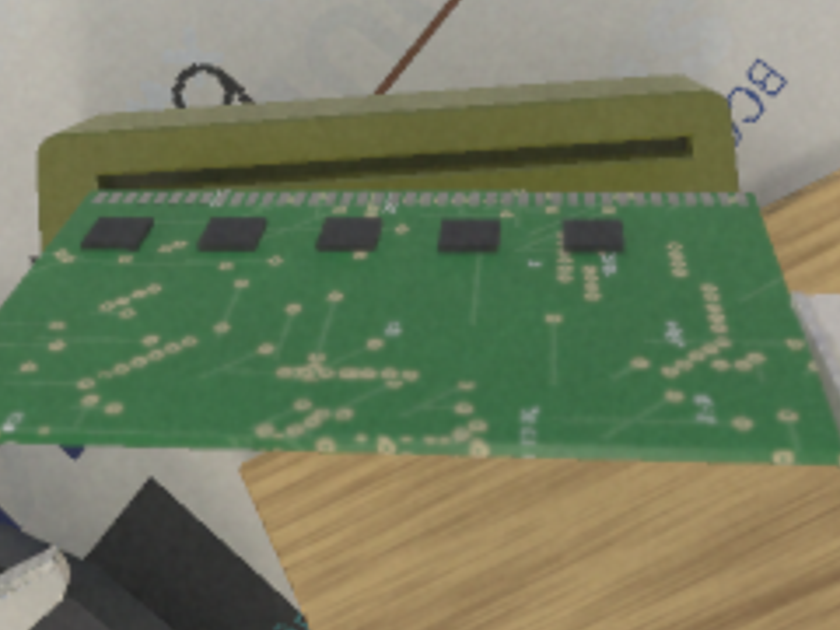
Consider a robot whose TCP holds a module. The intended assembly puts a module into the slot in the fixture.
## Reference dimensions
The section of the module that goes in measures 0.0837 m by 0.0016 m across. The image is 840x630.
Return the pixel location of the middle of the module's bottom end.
(411, 196)
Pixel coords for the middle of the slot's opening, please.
(390, 166)
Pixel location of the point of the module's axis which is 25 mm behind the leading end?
(389, 294)
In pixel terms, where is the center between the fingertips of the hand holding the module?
(370, 330)
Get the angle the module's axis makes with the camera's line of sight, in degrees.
24.5
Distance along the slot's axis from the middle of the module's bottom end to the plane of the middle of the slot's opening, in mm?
Can't tell exactly from nearly end-on: about 12 to 33 mm. A look from the side would settle it.
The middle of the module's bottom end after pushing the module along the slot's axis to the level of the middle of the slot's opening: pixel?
(415, 170)
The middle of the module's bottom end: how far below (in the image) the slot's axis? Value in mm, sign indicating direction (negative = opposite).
0.5
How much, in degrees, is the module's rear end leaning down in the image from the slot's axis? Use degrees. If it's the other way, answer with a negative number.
14.3
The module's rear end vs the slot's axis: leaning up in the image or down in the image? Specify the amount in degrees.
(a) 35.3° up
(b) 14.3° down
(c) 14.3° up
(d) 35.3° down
b
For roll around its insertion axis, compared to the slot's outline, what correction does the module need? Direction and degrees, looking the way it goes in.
Counterclockwise 2.4°
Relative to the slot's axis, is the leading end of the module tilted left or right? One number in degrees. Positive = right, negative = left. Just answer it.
3.8
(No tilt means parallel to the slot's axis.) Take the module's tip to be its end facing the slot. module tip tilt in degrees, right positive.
3.8
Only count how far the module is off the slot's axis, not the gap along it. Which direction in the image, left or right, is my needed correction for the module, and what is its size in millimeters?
Left, 3.5 mm
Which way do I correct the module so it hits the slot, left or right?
left
